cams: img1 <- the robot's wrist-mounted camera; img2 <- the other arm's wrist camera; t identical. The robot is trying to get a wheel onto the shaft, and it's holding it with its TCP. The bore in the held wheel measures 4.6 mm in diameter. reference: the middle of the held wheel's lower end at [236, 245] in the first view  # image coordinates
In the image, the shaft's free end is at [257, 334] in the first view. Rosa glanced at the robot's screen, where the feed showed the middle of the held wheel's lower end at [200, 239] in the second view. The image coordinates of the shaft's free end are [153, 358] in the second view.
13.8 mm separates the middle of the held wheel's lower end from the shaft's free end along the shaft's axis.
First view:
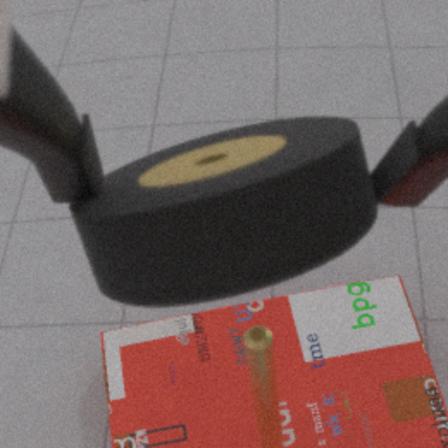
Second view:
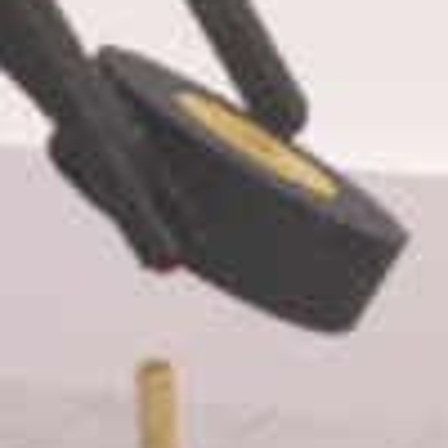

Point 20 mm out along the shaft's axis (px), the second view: [145, 184]
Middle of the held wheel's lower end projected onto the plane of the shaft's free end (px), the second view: [205, 358]
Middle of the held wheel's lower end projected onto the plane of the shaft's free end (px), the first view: [245, 304]
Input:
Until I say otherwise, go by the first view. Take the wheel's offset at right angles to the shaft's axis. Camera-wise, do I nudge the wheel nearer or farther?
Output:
nearer
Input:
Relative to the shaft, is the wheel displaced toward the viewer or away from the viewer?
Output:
Away from the viewer
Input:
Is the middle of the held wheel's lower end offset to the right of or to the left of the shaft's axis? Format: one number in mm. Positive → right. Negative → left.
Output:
-1.1
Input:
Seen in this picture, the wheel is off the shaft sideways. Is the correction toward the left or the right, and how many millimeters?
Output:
Toward the right, 1.1 mm
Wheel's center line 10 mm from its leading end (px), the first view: [216, 177]
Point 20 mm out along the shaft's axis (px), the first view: [245, 246]
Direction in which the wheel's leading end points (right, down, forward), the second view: [-0.54, 0.80, 0.25]
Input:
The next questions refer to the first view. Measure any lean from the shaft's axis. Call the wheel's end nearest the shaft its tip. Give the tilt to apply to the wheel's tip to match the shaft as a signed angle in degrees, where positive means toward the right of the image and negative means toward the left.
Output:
-7°
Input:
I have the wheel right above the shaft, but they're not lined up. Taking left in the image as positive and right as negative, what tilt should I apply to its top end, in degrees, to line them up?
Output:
-7°
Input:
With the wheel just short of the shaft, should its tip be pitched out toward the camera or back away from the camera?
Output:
Back away from the camera
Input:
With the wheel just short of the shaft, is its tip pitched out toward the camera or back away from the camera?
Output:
Out toward the camera
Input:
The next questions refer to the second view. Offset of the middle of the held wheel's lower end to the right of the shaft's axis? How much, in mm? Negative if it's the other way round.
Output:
5.9
